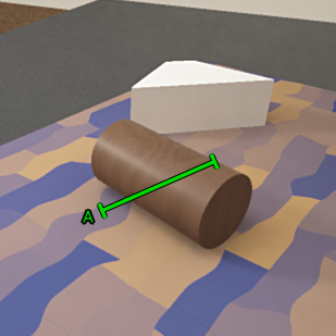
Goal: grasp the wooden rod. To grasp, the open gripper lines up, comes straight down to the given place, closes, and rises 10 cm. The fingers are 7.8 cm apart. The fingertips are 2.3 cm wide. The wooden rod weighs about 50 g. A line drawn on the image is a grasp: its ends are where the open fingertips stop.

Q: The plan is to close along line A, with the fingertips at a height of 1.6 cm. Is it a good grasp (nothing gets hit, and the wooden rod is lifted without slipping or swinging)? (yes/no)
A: yes
